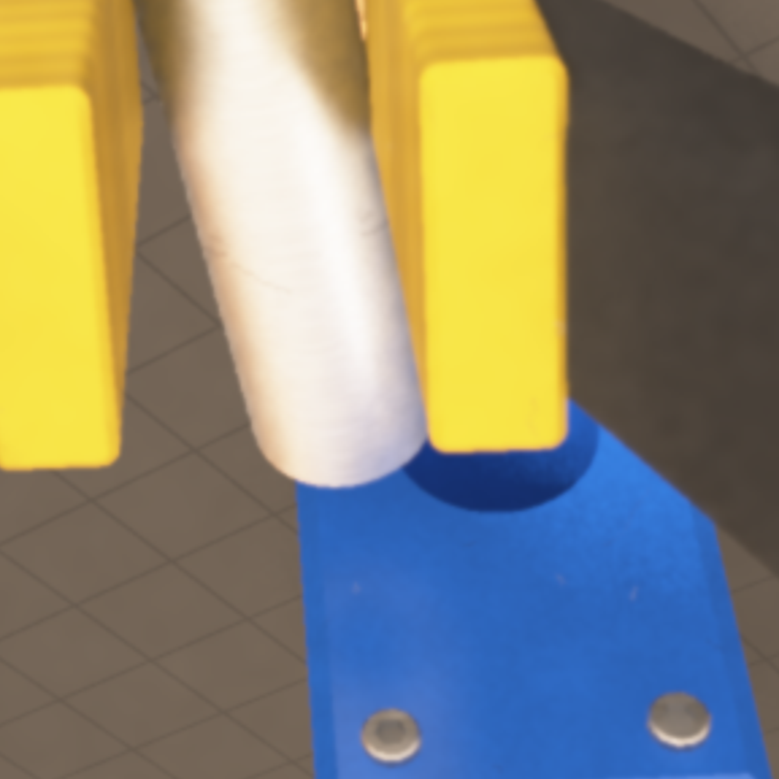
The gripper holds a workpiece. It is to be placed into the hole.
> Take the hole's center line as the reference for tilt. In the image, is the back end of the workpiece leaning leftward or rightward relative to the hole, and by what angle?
Leftward, 4°
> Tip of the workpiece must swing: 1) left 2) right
1
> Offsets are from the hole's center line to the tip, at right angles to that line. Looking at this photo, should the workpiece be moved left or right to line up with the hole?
It should be moved right.
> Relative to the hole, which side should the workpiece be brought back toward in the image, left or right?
Right
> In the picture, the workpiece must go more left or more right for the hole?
More right
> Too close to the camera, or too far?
Too close.
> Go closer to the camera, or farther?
Farther.
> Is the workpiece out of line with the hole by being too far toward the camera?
Yes
